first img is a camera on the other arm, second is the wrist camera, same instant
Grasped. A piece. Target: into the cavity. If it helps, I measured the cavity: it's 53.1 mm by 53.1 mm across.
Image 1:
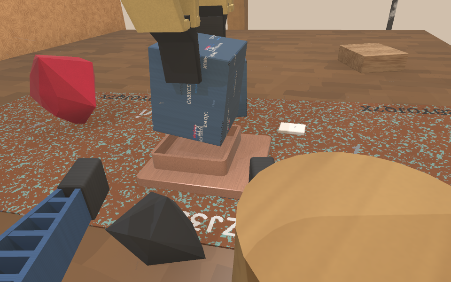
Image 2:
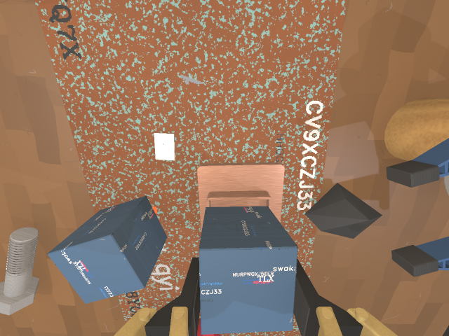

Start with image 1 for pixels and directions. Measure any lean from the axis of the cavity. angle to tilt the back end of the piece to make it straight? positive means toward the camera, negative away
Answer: -5°
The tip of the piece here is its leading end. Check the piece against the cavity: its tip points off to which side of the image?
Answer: Left
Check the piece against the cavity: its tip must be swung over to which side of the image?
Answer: Right
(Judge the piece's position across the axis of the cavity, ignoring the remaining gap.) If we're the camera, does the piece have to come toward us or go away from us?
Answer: toward us
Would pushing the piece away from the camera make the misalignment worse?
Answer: Yes
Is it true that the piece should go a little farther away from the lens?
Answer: No
